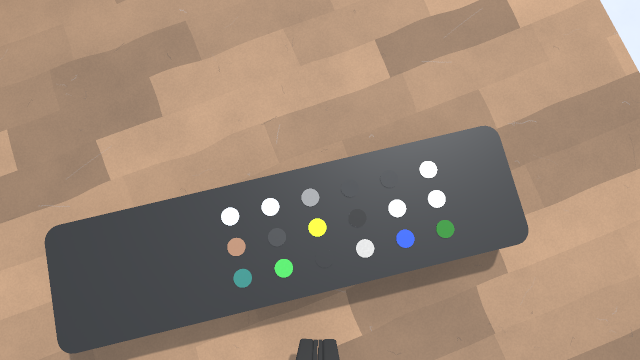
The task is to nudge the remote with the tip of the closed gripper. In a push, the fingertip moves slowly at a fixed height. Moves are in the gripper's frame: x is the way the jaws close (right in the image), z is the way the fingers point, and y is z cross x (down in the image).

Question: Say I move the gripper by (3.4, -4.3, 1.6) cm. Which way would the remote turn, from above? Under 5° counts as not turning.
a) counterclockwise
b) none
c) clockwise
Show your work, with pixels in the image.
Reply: The push goes from (317, 356) to (404, 235).
In the image, it goes mostly up.
The center of mass is at (289, 234).
The push's line passes right of the center of mass.
Pushing up, right of the center of mass, turns it counterclockwise.
Answer: a

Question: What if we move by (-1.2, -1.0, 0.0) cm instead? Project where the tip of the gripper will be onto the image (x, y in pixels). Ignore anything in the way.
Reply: (285, 333)

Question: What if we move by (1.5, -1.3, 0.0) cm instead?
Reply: (359, 325)
